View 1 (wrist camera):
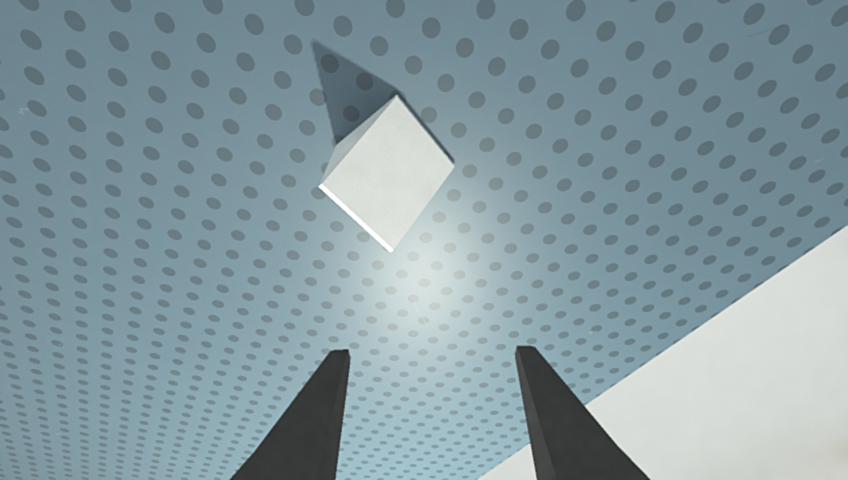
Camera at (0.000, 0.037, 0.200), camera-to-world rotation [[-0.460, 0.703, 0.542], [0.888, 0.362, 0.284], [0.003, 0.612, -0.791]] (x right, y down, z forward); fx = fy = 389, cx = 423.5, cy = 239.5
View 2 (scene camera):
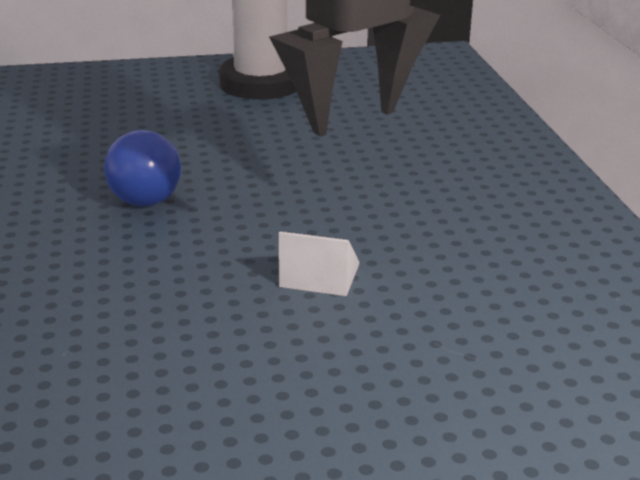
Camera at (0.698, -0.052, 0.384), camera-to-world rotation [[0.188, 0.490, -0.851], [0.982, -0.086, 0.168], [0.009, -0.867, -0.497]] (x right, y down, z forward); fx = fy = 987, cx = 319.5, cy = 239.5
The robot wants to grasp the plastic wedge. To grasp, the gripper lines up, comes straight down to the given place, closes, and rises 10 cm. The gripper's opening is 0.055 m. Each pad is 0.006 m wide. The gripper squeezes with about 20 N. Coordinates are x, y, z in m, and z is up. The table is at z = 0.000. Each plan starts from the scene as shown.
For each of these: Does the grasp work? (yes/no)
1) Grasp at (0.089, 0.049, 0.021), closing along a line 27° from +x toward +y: no
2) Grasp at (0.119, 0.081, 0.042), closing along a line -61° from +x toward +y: no
